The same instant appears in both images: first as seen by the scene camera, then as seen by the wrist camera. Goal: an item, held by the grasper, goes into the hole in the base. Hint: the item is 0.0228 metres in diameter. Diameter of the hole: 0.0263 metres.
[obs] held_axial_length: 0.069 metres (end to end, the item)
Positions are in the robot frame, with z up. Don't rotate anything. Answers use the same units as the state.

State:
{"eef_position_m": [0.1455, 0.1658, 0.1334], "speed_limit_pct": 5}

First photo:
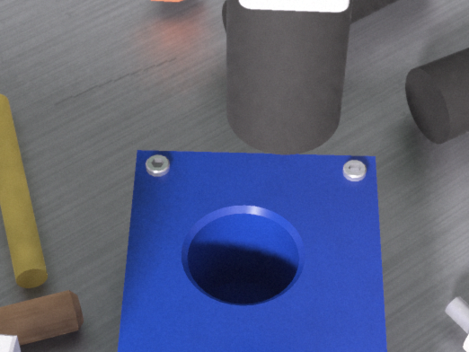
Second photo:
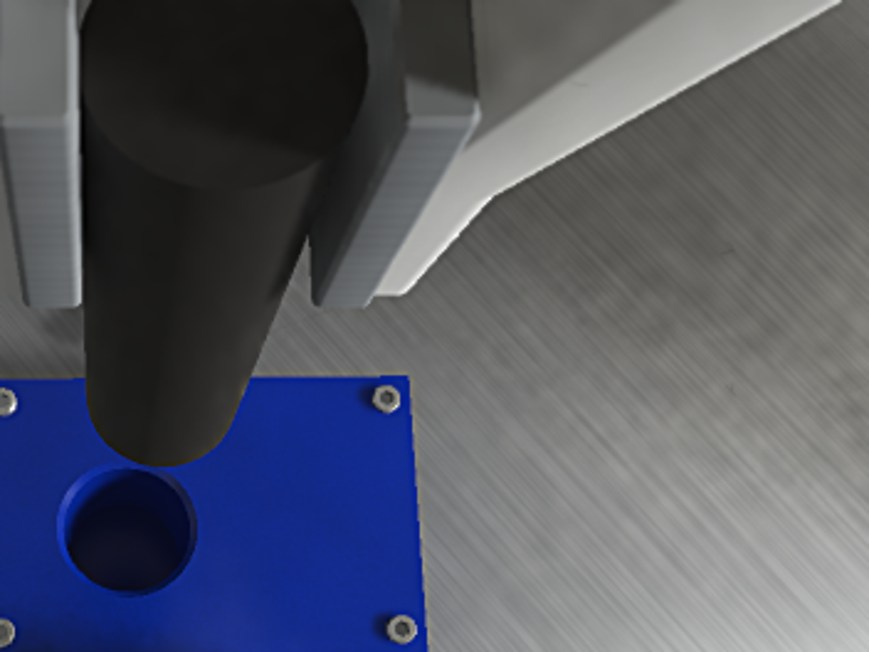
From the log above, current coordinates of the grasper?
[0.1455, 0.1658, 0.1334]
